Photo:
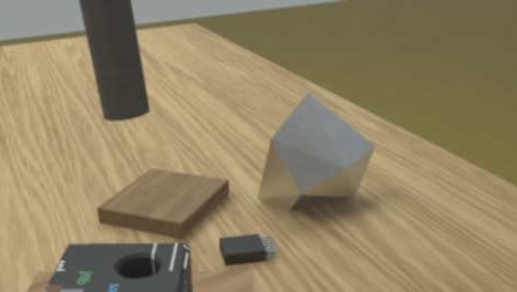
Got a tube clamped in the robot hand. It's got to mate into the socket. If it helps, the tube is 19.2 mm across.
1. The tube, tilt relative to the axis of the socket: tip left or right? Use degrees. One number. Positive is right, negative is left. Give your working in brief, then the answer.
Tip at [126, 113]
30 mm back along its center line: [112, 37]
If it were straight, that would be at [118, 36]
The difference has a component of 6.3 px left
At about 2.61 px/mm, that's 6.3 / 2.61 = 2.4 mm
Its upper end leans asin(2.4 / 30) = 5° that way, so its tip points right
Answer: 5
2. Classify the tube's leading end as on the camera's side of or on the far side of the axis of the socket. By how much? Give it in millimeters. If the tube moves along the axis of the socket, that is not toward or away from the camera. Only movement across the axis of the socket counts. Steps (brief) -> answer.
Tip at [126, 113], socket at [138, 265]
Gap along the axis ≈ 70.0 mm
Pushed straight in, it lands at [142, 260]
Its miss has a component of 4.0 px away from the camera
Scale that way ≈ 1.09 px/mm
Offset = 4.0 / 1.09 = 3.7 mm
Answer: 3.7 mm to the far side
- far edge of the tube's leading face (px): [126, 108]
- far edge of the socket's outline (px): [137, 254]
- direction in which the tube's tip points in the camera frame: [0.15, 0.87, 0.48]
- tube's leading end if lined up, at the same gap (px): [122, 116]
